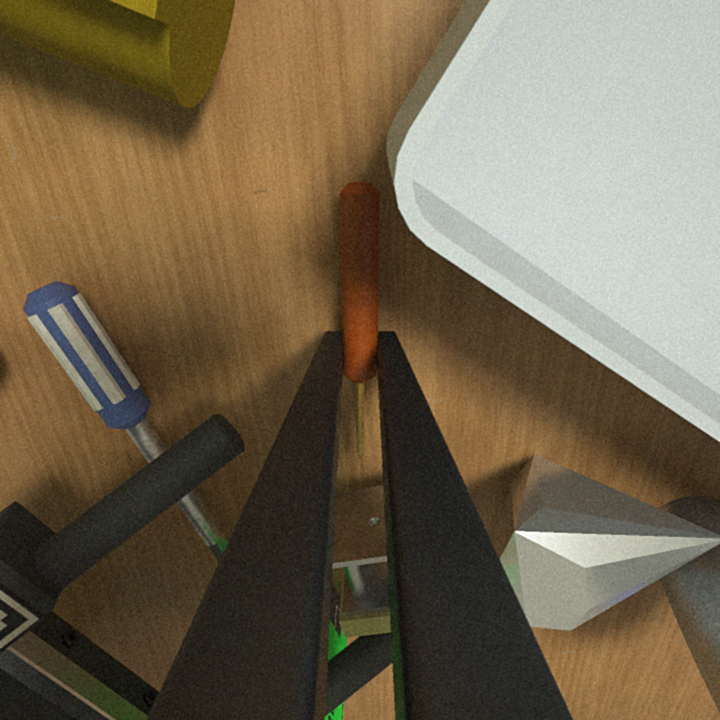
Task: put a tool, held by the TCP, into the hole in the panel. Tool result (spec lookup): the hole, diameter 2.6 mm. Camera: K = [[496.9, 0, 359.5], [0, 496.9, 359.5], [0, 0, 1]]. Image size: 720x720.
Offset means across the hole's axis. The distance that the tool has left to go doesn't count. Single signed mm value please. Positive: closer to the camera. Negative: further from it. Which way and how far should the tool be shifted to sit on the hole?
18.8
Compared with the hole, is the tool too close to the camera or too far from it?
Too far
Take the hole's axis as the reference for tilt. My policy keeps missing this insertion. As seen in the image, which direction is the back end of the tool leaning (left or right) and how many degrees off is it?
Right, 12.8 degrees
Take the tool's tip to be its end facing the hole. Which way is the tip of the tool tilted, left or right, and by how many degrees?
Left, 12.8 degrees
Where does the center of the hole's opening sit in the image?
(374, 521)
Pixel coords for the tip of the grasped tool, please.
(360, 459)
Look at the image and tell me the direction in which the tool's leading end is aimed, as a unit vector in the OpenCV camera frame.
[0.00, 0.91, 0.42]
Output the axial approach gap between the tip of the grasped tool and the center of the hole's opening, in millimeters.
8.0 mm
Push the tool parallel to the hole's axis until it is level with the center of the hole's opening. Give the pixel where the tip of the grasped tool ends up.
(365, 479)
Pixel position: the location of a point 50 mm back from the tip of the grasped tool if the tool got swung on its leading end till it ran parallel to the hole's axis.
(318, 312)
